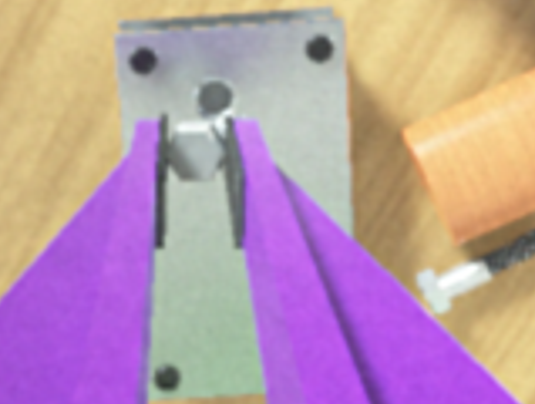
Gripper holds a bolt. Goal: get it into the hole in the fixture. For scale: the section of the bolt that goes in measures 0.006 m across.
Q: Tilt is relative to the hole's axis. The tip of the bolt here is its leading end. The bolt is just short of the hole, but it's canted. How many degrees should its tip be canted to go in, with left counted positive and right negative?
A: +15°
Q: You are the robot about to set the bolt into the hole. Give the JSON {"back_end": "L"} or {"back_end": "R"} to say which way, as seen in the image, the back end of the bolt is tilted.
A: {"back_end": "L"}
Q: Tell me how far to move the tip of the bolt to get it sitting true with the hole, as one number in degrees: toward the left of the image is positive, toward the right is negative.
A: 15°
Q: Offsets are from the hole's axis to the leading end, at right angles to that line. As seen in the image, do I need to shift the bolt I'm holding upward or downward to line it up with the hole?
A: upward
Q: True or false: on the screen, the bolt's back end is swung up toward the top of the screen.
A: True
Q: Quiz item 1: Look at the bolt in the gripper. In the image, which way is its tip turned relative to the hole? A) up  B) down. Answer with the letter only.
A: B
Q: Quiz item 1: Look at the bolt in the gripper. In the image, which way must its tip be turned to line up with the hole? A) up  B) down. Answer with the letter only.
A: A
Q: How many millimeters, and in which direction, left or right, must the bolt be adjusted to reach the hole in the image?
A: 3 mm, left
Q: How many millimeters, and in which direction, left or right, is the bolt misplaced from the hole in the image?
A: 3 mm, right
